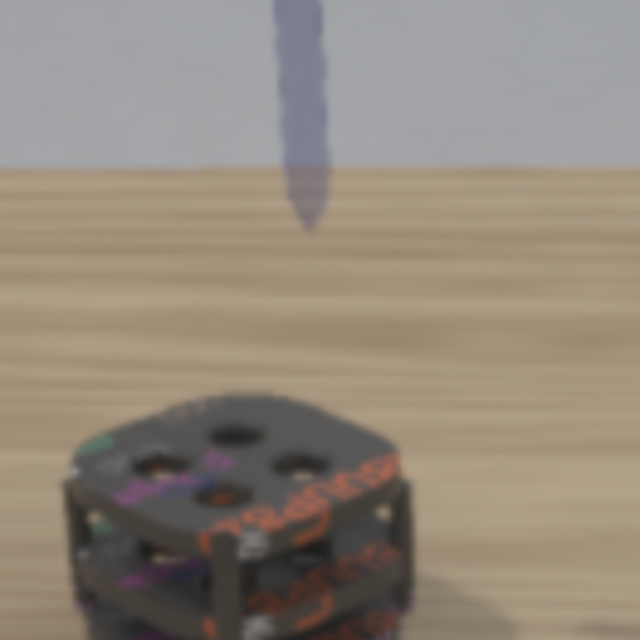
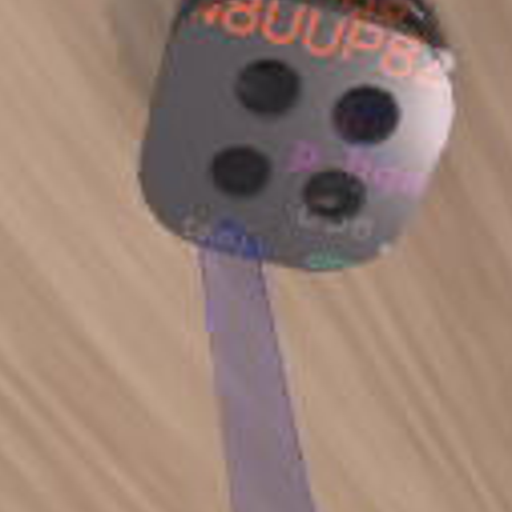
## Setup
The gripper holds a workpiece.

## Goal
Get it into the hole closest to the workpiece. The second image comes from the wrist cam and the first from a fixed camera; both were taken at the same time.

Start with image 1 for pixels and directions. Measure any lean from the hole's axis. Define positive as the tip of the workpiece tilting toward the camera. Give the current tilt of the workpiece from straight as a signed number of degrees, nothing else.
-8

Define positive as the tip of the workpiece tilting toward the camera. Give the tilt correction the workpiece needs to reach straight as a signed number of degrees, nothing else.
8

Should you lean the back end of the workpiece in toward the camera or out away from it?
away

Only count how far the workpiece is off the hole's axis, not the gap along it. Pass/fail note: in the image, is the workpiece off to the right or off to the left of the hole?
Off to the right

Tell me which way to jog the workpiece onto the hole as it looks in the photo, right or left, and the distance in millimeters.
Left, 3 millimeters

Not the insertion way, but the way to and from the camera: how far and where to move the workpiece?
5 mm closer to the camera
